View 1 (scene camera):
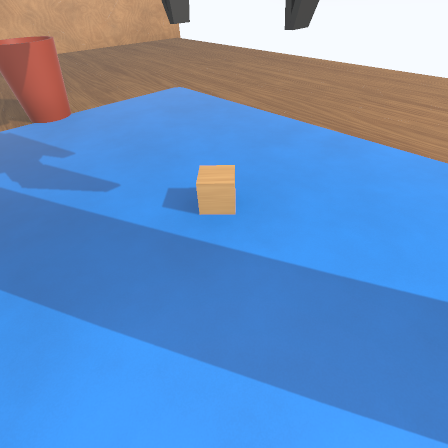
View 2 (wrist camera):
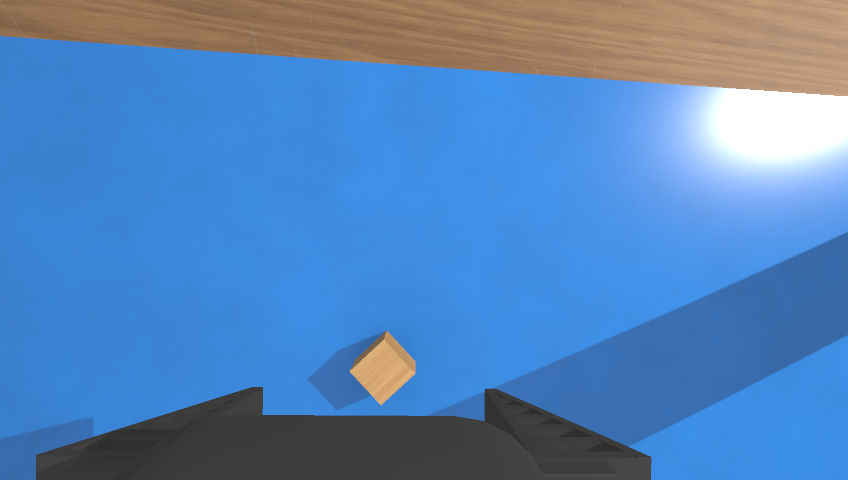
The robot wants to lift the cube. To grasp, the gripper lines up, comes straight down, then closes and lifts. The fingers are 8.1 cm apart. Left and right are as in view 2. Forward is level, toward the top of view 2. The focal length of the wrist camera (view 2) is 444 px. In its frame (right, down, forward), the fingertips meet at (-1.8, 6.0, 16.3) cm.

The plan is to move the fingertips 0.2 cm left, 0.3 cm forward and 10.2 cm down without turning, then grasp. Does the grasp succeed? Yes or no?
No

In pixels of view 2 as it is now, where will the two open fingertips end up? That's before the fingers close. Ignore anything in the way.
(317, 336) and (453, 337)
